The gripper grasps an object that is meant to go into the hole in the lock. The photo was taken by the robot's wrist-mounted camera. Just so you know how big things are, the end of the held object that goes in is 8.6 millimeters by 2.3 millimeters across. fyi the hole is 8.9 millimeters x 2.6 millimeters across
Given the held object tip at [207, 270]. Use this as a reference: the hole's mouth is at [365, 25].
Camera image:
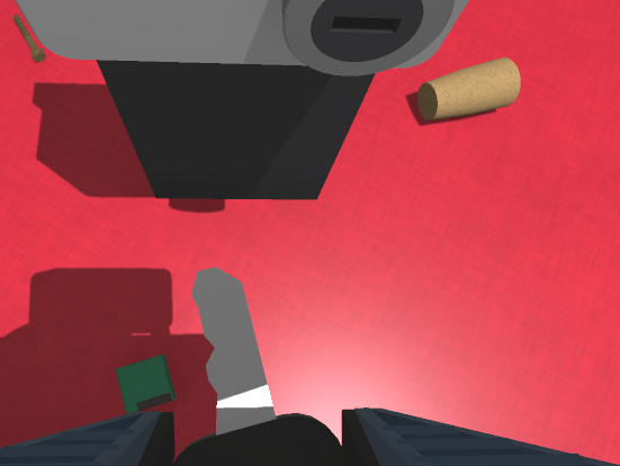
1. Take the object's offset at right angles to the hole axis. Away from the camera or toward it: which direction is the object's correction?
Toward the camera.
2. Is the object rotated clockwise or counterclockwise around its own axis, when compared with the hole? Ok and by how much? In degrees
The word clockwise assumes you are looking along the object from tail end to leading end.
2.9° counterclockwise
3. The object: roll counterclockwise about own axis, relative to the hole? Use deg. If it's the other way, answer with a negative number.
+2.9
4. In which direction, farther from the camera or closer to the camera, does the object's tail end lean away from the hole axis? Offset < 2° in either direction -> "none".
Farther
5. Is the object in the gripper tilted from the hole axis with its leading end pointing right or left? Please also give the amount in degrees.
13.6° left
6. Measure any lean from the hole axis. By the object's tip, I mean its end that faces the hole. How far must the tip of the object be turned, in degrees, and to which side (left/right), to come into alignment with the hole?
13.6 degrees, right
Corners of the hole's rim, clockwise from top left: [334, 16], [402, 18], [395, 33], [330, 31]
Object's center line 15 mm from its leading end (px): [232, 376]
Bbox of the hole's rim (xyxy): [330, 16, 402, 33]
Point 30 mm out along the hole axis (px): [384, 241]
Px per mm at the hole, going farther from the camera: 5.7
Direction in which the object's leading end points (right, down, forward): [-0.25, -0.94, 0.22]
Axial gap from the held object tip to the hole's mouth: 3.0 cm
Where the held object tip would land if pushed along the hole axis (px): [210, 85]
